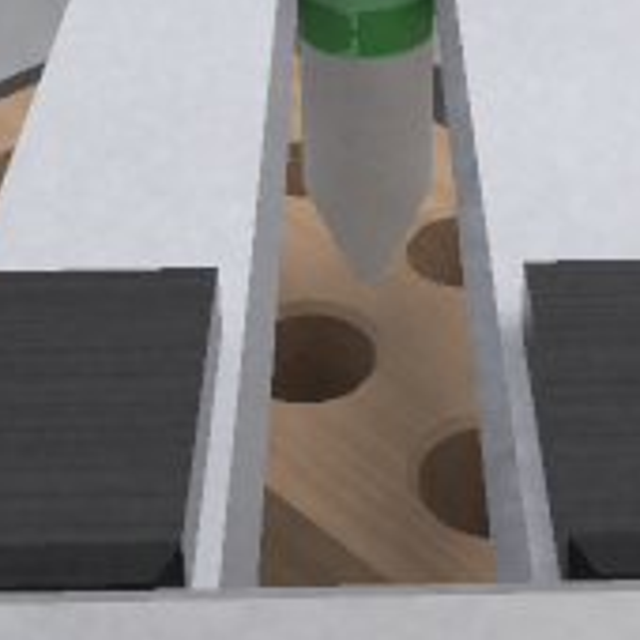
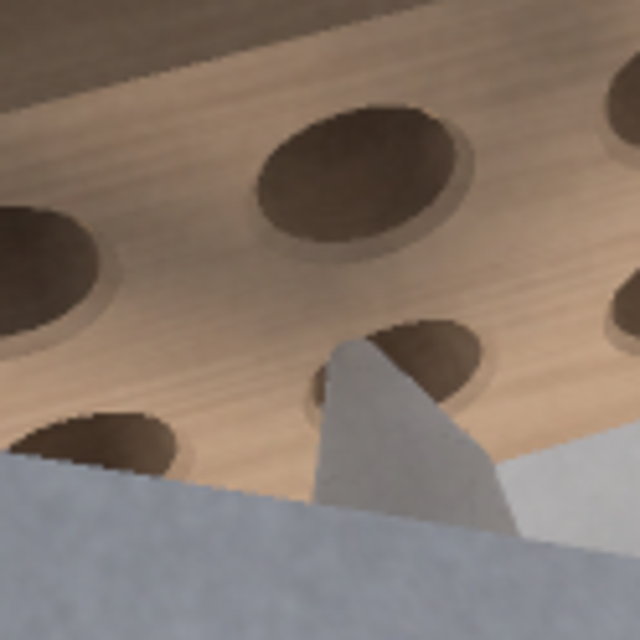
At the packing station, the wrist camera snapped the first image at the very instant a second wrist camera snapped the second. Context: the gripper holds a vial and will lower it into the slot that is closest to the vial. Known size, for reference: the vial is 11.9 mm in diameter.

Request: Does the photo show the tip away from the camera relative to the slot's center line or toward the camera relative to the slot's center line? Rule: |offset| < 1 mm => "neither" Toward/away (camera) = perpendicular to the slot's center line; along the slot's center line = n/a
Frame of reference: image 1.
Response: neither

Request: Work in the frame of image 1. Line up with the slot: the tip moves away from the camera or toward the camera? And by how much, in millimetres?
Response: 0.4 mm toward

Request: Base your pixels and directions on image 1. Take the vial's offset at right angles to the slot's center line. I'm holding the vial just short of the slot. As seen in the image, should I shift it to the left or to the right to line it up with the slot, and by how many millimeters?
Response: To the left, 6.1 mm

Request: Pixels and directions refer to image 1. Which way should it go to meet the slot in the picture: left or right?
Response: Left

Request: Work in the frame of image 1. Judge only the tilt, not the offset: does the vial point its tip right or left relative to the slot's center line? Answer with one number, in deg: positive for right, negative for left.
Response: 0

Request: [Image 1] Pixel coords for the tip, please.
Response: [369, 274]

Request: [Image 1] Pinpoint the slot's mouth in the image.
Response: [308, 349]

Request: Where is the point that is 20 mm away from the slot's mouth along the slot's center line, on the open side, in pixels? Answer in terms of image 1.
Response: [301, 174]

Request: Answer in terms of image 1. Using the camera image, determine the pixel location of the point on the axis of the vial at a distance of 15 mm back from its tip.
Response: [367, 139]

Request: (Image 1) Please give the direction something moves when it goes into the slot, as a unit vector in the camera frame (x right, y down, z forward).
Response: [0.01, 0.91, 0.41]

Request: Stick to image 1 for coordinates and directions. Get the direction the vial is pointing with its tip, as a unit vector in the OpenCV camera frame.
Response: [0.01, 0.91, 0.41]

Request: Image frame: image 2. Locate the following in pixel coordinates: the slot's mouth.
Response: [362, 188]

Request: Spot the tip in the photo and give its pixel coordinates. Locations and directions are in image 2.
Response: [352, 352]

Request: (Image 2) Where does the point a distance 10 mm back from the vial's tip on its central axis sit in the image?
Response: [399, 483]

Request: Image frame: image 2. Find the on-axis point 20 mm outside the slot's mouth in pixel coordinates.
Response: [461, 451]

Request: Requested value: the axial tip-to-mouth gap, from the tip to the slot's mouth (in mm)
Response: 8.3

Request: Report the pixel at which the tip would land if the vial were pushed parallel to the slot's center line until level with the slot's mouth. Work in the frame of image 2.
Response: [313, 248]

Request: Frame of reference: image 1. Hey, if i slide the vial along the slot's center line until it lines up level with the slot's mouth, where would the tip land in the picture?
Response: [371, 344]
